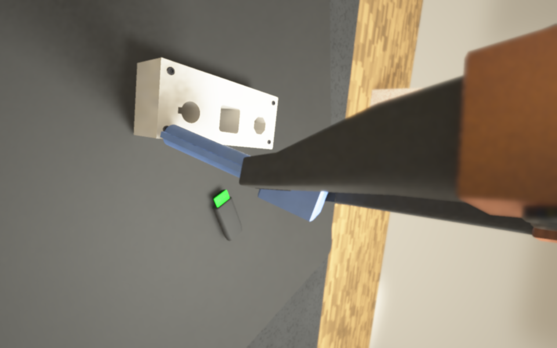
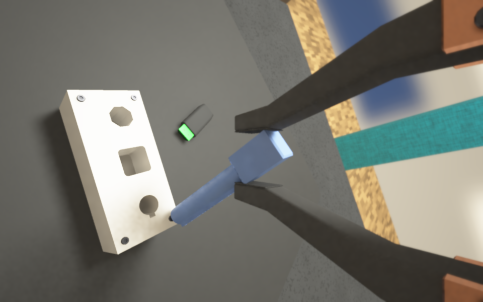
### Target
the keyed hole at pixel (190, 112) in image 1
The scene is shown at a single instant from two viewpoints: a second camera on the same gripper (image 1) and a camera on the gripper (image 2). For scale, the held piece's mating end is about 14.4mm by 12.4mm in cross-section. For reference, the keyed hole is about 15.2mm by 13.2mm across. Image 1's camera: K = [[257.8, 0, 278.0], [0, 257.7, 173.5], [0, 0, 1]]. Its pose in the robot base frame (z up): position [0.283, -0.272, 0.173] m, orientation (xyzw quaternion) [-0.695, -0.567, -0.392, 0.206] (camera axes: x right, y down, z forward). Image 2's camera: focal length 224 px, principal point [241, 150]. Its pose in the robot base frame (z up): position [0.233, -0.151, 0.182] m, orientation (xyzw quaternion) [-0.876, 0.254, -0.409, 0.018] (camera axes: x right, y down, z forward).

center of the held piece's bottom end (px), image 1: [171, 135]
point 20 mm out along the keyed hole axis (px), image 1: [211, 112]
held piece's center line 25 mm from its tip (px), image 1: [207, 150]
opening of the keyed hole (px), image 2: [149, 204]
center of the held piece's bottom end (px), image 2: [178, 215]
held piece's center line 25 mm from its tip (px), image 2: [200, 199]
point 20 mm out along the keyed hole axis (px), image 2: [163, 202]
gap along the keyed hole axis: 5.3 mm
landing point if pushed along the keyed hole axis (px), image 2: [174, 216]
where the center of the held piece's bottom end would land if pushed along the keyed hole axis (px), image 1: [167, 134]

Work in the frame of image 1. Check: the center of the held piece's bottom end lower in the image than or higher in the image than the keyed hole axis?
lower

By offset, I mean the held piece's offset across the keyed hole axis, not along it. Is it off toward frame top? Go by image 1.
No

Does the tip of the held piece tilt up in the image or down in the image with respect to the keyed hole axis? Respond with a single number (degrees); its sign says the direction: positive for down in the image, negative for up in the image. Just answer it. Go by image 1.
-14.9

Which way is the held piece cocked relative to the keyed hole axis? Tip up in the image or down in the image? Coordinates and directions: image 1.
up

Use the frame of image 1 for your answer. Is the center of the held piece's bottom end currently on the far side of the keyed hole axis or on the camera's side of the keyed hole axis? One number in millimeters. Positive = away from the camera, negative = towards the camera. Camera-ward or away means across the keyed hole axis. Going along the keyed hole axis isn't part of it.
-15.3

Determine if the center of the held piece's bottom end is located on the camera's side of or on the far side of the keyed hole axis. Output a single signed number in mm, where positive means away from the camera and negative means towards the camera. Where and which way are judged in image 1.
-15.3

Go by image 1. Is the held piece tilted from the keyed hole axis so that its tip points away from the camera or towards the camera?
towards

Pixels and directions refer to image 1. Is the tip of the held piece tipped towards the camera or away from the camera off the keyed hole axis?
towards

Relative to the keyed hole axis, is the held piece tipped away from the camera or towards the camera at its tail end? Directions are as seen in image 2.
away

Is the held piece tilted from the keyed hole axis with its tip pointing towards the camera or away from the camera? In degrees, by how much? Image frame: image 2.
9.2 degrees towards
